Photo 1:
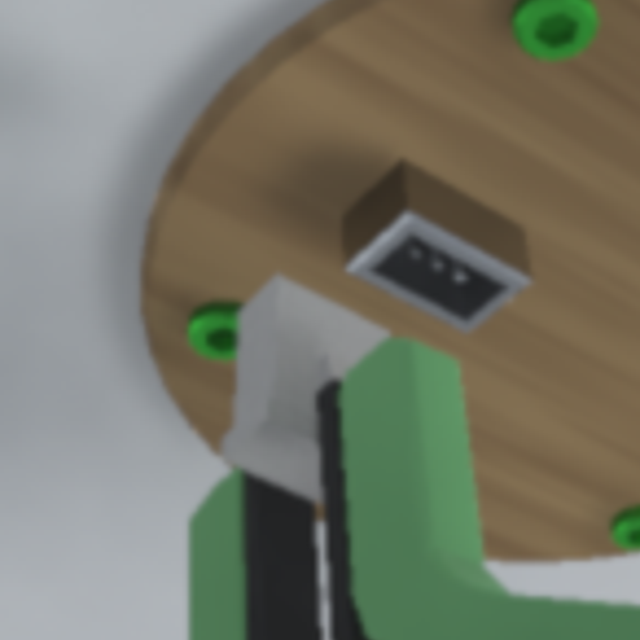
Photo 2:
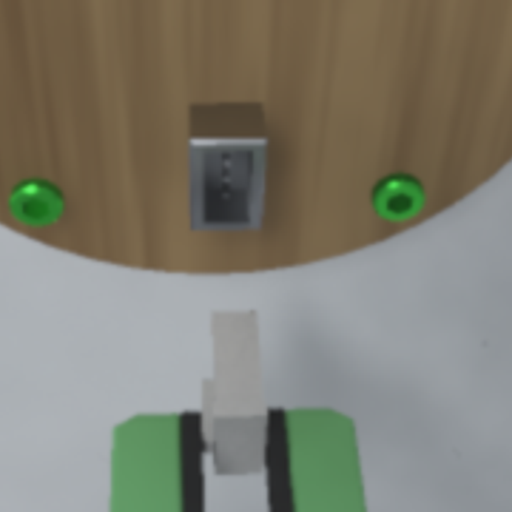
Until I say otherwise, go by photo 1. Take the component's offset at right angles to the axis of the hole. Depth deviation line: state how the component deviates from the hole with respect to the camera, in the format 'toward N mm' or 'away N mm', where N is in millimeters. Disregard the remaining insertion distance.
toward 8.5 mm
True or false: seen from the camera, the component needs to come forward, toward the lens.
False
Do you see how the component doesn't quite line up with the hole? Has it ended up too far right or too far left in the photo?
It's ended up too far left.
